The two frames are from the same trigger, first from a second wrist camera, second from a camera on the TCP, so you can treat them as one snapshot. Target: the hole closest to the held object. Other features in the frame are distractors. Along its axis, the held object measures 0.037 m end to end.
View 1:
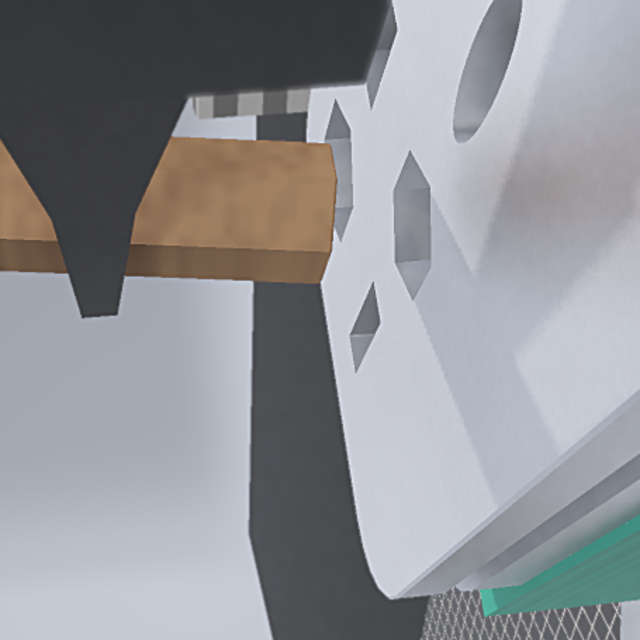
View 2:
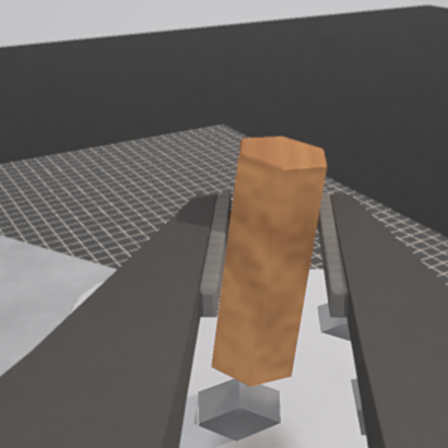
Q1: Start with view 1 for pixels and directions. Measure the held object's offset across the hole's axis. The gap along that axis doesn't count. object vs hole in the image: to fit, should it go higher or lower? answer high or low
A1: low
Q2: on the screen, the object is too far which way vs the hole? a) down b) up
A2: b
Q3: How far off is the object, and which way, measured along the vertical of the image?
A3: 2.1 mm toward the top
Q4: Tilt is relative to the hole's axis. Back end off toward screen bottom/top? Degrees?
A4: Toward screen top, 7°
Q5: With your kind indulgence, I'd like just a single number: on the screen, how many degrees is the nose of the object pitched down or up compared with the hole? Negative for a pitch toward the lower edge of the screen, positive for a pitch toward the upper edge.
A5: -7°
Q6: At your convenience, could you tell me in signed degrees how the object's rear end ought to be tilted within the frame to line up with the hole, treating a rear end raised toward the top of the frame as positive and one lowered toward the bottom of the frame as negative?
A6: -7°
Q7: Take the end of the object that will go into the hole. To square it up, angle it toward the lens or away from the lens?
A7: Away from the lens
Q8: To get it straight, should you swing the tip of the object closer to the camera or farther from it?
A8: farther
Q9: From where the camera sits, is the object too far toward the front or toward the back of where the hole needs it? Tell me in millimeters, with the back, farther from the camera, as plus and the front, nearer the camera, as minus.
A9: +1.3 mm
